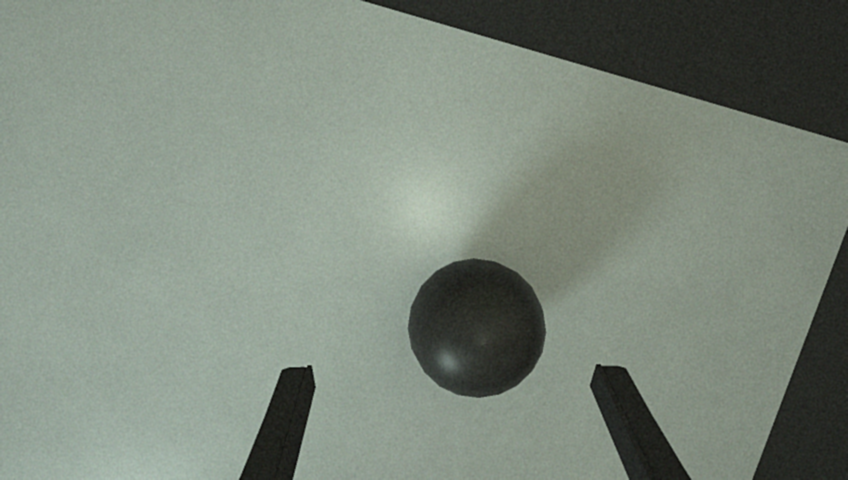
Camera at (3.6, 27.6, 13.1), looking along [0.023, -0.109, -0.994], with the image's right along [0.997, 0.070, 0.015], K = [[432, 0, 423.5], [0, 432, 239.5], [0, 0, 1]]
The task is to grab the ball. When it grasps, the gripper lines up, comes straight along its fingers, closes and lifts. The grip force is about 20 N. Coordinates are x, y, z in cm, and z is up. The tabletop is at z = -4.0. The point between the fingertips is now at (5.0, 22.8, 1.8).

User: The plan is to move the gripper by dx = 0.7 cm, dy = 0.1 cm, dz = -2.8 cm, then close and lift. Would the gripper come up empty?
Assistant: No.

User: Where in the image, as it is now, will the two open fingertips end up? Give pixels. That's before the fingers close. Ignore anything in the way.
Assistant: (356, 340) and (580, 339)
